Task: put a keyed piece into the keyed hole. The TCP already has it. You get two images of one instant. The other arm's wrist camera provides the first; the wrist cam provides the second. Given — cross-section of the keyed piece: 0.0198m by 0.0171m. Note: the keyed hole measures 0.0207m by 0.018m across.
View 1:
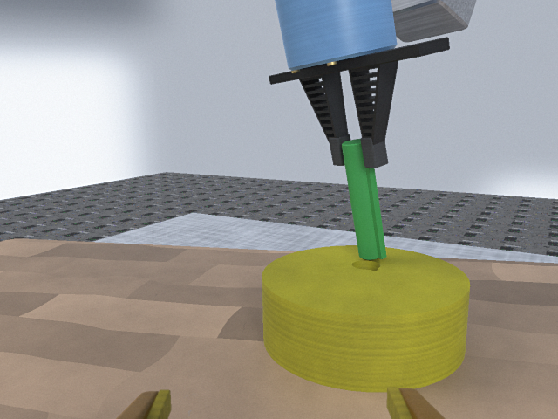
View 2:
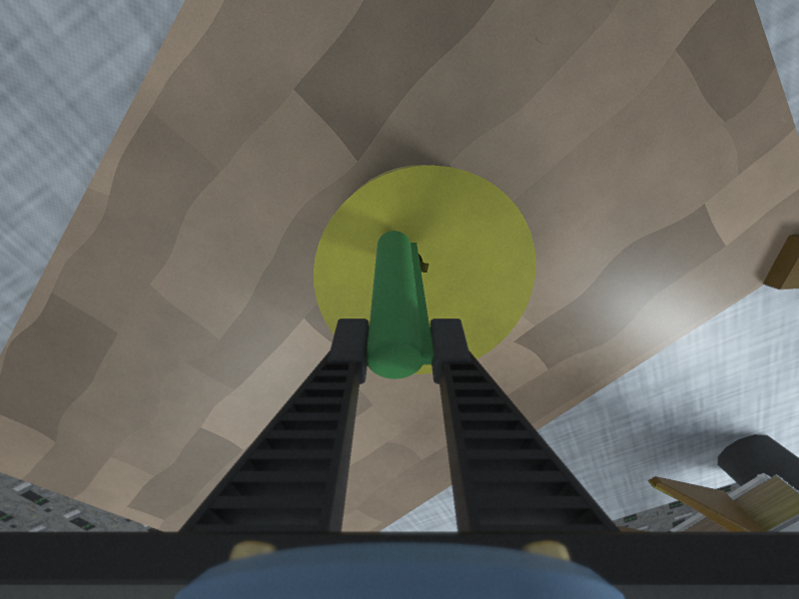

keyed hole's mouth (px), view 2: [406, 265]
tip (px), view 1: [372, 254]
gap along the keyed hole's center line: 3 mm
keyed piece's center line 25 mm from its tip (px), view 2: [394, 271]
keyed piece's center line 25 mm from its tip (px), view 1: [366, 219]
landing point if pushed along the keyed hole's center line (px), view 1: [372, 259]
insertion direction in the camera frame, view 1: [0.01, 0.98, 0.22]
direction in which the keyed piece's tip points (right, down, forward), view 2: [-0.02, -0.59, 0.80]
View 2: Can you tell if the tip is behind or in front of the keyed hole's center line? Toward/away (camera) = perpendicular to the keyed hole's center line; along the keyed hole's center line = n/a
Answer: in front
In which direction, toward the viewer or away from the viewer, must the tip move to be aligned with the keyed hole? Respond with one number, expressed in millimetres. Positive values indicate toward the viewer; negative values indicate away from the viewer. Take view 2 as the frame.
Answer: -12
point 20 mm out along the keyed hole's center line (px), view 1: [366, 234]
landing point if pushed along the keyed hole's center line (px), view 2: [393, 244]
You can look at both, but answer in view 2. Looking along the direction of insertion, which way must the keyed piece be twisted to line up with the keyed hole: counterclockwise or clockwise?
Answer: clockwise
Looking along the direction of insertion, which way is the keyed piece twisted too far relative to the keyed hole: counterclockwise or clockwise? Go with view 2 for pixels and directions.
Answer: counterclockwise
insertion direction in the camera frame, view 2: [-0.04, -0.43, 0.90]
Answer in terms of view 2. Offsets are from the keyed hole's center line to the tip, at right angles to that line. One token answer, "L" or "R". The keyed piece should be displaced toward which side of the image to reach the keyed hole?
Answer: R
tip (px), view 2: [394, 246]
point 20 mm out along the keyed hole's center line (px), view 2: [409, 278]
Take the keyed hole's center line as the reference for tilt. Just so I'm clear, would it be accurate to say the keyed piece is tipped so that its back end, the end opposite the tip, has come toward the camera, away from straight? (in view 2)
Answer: No
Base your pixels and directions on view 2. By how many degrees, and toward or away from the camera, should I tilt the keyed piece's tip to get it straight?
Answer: 11 degrees, away from the camera.
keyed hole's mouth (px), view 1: [366, 264]
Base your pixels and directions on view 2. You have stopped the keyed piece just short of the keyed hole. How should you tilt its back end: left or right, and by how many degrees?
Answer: Right, 3°
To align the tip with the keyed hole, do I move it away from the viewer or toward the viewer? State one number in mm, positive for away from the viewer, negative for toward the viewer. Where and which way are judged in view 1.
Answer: -12
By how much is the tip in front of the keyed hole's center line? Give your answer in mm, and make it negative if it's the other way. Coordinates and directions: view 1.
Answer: -12
